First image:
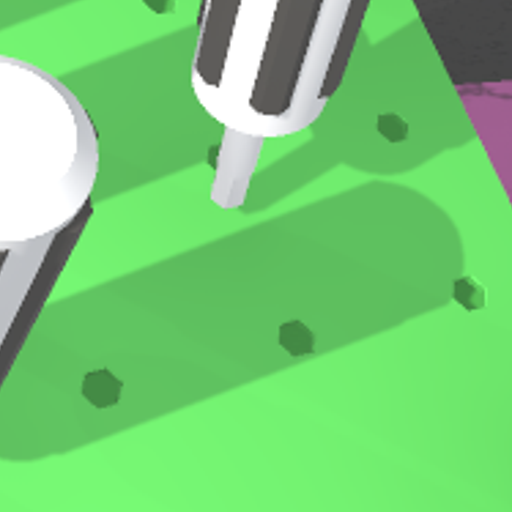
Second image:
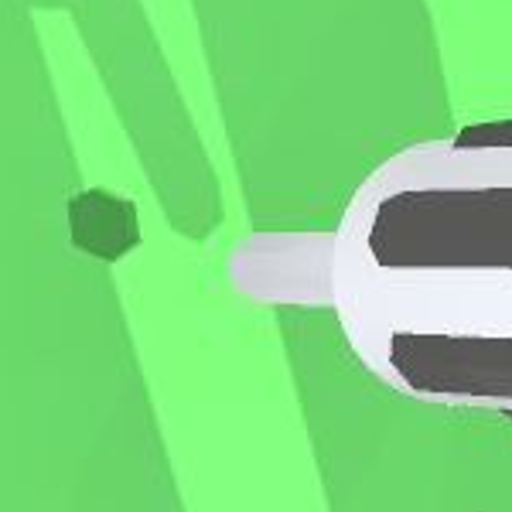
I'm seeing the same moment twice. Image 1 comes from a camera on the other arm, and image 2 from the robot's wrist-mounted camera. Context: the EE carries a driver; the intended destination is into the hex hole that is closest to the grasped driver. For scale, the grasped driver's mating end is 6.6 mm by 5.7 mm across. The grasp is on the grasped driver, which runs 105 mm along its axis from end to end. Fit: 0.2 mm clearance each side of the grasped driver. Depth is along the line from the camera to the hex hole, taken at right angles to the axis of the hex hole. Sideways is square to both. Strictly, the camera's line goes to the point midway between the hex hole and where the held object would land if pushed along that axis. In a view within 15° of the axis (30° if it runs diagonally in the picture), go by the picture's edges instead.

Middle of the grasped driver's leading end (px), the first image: (227, 195)
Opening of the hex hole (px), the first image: (225, 159)
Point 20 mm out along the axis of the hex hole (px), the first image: (260, 103)
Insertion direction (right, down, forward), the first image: [-0.30, 0.51, 0.81]
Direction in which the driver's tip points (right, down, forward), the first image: [-0.15, 0.60, 0.79]
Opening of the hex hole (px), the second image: (106, 221)
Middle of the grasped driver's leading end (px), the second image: (257, 267)
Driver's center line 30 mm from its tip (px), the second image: (437, 270)
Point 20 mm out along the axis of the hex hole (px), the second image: (244, 192)
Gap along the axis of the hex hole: 6.3 mm
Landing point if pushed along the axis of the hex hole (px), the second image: (216, 275)
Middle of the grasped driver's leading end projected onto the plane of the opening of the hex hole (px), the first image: (216, 211)
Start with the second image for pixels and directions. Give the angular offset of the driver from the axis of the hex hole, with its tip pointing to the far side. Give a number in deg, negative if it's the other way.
+9
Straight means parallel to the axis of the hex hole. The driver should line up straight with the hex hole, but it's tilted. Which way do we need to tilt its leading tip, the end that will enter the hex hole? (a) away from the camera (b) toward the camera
b
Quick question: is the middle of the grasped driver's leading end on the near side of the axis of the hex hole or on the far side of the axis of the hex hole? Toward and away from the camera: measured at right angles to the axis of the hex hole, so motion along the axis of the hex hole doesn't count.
Far side
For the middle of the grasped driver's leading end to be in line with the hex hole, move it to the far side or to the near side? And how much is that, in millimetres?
Near side, 9.1 mm
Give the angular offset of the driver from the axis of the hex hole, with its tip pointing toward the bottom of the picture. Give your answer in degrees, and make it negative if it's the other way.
-5
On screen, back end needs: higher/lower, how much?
Higher, 5°
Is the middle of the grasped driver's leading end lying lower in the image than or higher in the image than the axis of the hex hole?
Lower
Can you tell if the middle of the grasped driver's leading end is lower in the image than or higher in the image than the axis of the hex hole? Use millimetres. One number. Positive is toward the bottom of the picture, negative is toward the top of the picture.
+6.8
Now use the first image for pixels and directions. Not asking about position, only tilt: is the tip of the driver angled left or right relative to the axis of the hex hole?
Right
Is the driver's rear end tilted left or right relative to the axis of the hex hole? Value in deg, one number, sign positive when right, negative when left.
-10
